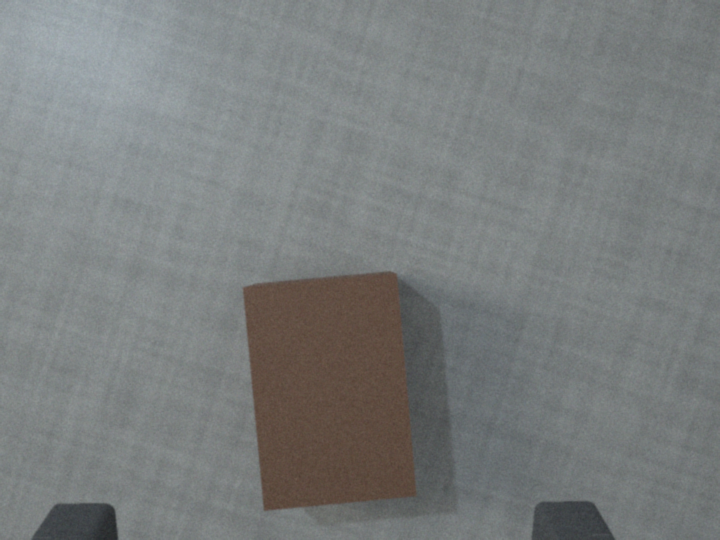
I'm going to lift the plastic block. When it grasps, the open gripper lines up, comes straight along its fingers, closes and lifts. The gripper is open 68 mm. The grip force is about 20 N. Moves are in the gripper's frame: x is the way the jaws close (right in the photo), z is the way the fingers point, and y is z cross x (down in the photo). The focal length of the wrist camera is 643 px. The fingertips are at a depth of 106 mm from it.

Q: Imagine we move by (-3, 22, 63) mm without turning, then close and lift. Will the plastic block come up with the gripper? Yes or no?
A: Yes

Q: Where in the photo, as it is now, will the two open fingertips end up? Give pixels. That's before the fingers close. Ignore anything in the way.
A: (196, 444) and (449, 443)

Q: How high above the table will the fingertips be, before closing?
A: 10 mm

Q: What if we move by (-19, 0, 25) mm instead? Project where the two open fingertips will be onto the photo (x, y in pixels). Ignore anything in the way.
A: (68, 451) and (405, 450)
